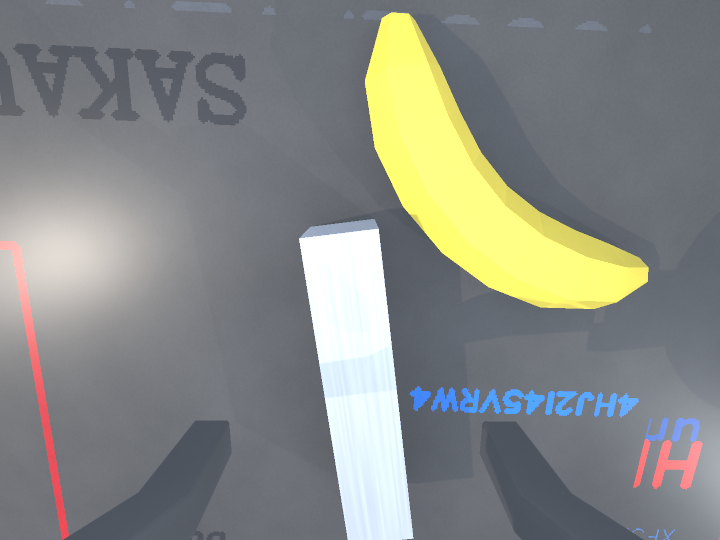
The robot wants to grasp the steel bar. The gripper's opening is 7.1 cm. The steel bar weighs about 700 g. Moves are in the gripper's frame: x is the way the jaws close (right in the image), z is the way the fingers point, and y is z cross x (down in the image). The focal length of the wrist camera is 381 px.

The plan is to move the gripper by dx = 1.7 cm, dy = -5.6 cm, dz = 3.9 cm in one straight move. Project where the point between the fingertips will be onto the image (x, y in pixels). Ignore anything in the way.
(406, 226)

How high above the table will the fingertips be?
1.5 cm

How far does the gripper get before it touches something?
About 4.9 cm
